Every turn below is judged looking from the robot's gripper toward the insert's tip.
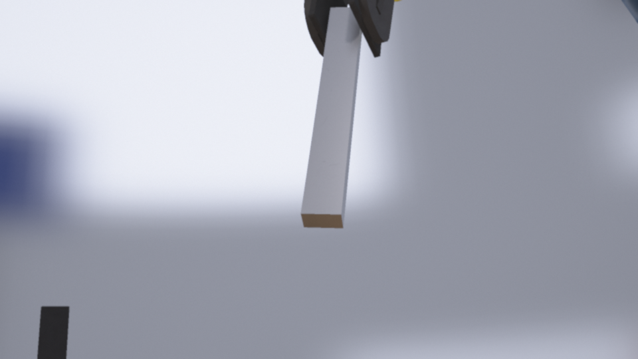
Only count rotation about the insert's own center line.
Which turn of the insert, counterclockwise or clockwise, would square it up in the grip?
Clockwise
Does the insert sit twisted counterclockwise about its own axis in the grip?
Yes
